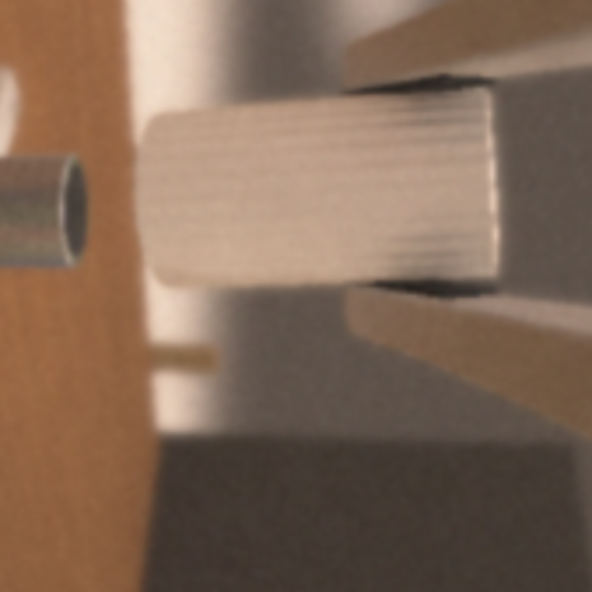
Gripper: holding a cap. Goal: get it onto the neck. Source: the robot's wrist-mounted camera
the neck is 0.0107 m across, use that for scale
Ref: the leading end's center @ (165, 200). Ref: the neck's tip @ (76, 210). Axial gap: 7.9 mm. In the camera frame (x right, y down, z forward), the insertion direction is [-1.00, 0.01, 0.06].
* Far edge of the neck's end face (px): (89, 210)
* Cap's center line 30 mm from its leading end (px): (484, 182)
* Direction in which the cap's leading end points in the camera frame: [-0.97, 0.05, 0.22]
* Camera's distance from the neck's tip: 9.9 cm
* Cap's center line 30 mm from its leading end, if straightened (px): (481, 198)
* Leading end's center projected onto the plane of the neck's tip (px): (85, 201)
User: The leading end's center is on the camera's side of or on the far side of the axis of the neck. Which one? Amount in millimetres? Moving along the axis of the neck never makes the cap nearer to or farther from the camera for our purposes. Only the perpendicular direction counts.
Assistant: Far side, 3 mm
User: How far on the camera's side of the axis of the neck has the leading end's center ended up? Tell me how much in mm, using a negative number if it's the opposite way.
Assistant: -3
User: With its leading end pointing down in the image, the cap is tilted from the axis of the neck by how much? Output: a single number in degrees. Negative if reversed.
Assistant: 3
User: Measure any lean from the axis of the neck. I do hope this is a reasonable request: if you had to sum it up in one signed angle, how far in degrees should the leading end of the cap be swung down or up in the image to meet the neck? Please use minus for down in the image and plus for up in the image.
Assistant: +3°
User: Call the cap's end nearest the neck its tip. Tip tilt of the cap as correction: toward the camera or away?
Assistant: As correction, the tip should be tilted 9° toward the camera.
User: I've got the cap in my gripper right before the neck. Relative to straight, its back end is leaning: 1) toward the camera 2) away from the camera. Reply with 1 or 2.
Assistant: 1
